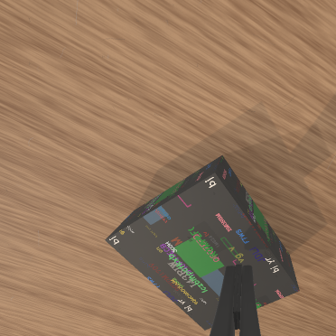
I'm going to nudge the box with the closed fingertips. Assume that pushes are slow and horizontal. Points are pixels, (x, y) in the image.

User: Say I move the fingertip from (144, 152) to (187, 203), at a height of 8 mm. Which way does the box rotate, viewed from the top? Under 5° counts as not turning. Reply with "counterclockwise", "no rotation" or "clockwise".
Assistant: no rotation
